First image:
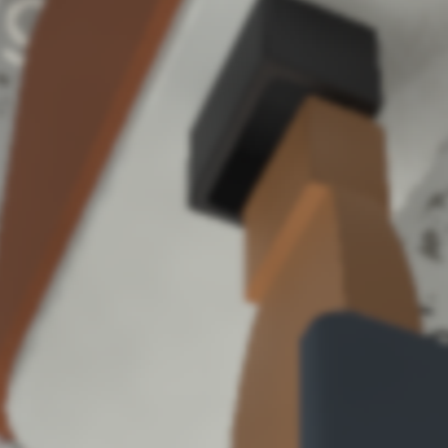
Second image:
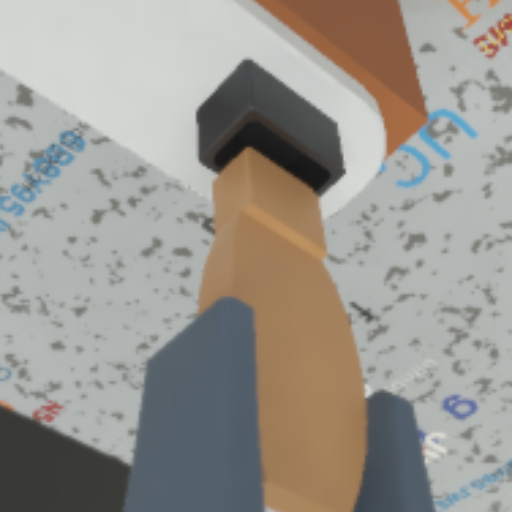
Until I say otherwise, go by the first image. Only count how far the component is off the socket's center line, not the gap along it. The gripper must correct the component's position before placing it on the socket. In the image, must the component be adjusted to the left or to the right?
To the left
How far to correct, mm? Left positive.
2.9 mm
